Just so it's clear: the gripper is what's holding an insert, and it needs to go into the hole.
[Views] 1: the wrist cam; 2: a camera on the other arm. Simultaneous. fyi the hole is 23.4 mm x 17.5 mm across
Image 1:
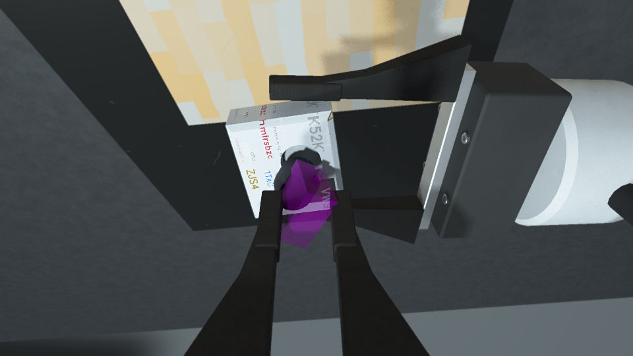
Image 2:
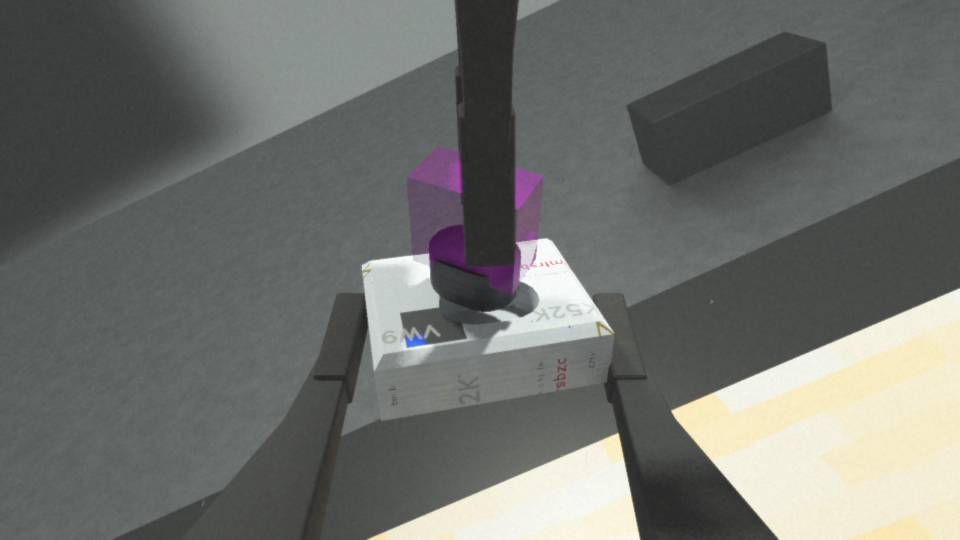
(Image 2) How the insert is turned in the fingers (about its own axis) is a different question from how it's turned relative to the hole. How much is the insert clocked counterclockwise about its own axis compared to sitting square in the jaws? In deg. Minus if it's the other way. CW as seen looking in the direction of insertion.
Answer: -29
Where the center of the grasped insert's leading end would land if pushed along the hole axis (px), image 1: (293, 173)
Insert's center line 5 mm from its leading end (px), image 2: (474, 269)
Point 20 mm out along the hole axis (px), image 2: (487, 222)
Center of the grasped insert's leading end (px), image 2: (474, 285)
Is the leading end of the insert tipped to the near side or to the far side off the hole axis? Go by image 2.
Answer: Far side
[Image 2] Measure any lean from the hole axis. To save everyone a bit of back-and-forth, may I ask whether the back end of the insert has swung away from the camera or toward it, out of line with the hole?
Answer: Toward
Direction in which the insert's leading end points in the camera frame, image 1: [-0.21, -0.57, 0.79]
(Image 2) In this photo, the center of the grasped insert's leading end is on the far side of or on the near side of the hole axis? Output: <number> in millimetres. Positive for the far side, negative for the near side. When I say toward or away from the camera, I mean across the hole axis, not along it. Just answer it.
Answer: +3.5
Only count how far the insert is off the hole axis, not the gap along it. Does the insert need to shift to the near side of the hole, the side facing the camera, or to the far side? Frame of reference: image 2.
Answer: near
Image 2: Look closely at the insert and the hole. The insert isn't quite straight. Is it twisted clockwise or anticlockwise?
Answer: clockwise
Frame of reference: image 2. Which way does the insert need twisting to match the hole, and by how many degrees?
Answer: Counterclockwise, 39°
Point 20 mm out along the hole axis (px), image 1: (301, 197)
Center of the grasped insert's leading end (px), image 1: (293, 175)
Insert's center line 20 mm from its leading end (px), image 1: (302, 204)
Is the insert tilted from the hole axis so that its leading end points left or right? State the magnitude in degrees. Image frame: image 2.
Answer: Left, 2 deg
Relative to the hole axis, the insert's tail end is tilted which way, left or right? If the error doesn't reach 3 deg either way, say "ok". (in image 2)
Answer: ok
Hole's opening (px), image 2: (489, 300)
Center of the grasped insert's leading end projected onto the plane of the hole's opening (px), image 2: (474, 292)
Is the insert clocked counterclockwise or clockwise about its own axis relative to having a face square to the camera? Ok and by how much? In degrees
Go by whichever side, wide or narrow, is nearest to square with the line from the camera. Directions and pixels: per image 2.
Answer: Clockwise, 26 deg
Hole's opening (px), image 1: (302, 167)
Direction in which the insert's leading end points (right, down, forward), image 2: [-0.01, 0.74, 0.67]
